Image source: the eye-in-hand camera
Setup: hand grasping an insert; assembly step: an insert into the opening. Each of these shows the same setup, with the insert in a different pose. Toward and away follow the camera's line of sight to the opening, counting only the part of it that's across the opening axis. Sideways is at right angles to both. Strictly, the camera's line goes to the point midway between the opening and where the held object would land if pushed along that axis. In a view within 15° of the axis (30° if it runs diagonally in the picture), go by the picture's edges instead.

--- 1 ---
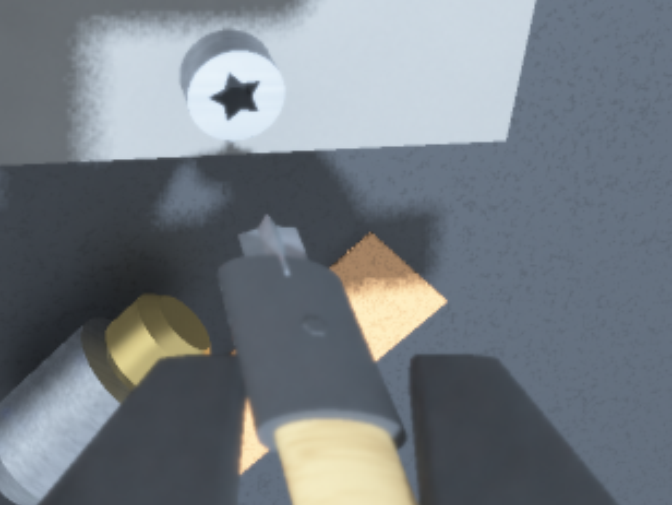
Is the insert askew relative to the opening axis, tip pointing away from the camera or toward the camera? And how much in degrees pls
Away, 1°

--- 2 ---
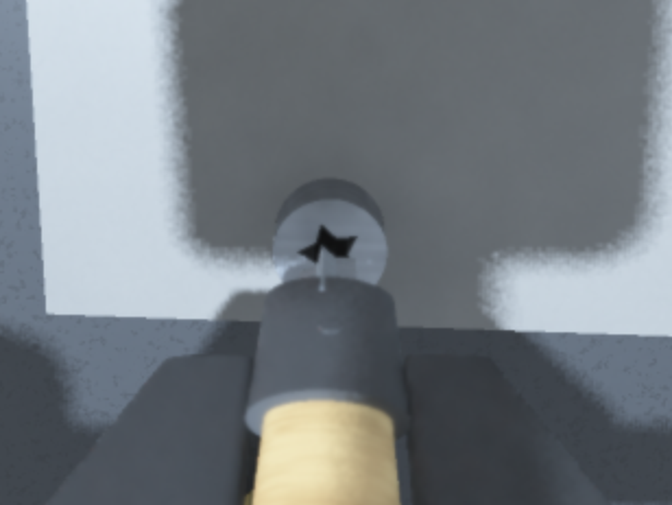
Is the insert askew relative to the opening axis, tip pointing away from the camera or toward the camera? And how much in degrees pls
0°

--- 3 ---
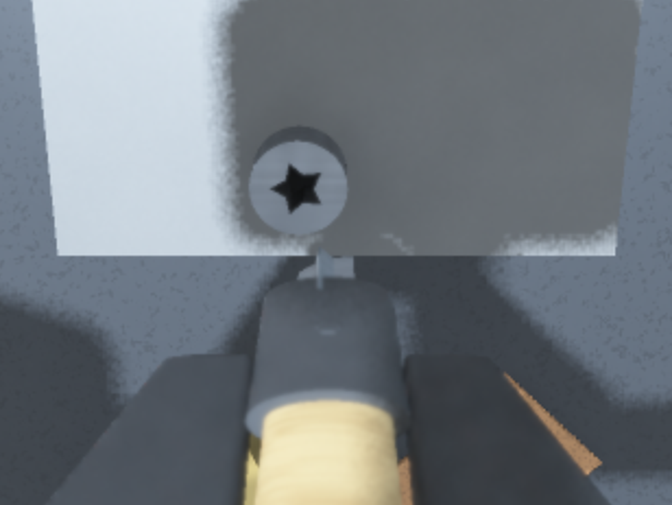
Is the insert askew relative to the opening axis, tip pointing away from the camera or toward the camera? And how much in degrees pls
0°

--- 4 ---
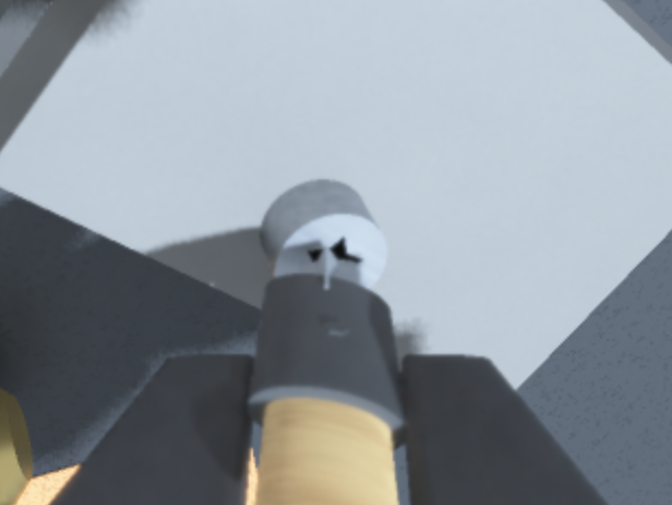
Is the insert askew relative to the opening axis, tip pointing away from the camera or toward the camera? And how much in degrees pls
Away, 18°
